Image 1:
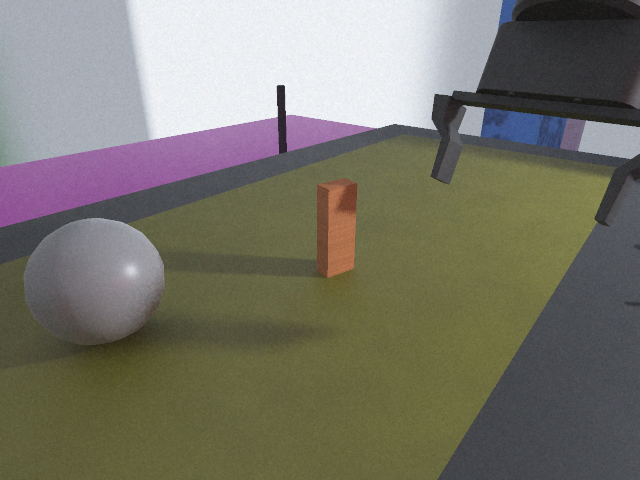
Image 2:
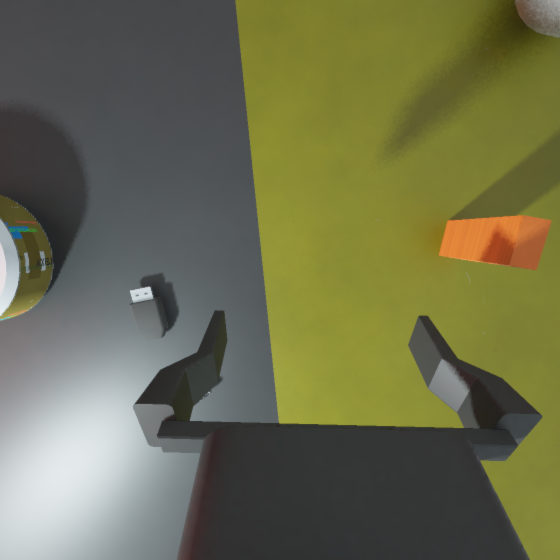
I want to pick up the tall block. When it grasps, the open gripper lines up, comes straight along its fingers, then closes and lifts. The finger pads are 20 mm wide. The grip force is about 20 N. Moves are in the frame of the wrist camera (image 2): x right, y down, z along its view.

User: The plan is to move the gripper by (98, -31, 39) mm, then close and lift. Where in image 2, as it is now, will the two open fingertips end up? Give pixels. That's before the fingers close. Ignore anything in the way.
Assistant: (400, 264) and (547, 268)

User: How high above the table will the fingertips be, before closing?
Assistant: 25 mm

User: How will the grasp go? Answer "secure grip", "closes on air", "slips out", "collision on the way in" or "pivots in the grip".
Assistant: secure grip

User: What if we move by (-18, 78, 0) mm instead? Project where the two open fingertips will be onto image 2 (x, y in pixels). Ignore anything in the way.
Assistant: (187, 491) and (374, 496)

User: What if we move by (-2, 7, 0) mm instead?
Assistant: (221, 342) and (407, 347)

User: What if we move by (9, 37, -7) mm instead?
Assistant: (242, 411) and (439, 416)
